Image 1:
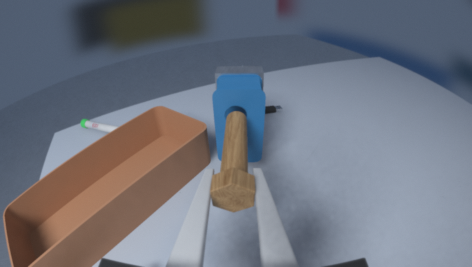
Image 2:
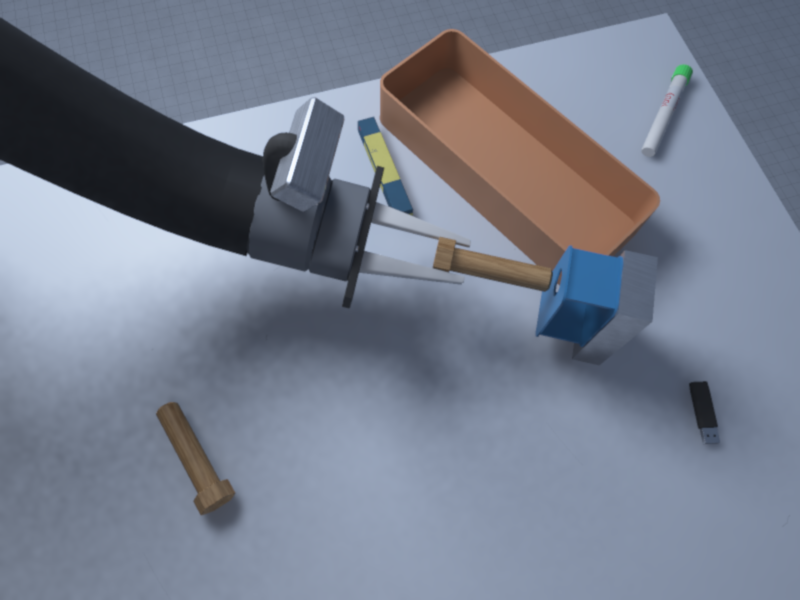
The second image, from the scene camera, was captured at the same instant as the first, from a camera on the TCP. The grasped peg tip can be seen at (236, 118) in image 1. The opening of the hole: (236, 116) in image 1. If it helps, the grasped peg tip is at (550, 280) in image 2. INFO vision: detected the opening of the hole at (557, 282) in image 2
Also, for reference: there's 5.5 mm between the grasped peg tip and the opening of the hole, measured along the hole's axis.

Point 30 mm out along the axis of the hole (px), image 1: (235, 136)
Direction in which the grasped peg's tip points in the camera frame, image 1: [0.03, -0.59, 0.80]
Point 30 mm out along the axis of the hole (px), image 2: (516, 273)
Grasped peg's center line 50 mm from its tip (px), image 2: (482, 265)
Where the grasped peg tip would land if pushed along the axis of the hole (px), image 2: (557, 282)
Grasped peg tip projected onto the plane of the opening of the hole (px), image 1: (236, 115)

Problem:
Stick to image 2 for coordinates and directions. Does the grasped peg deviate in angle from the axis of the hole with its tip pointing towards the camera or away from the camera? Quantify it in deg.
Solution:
0°
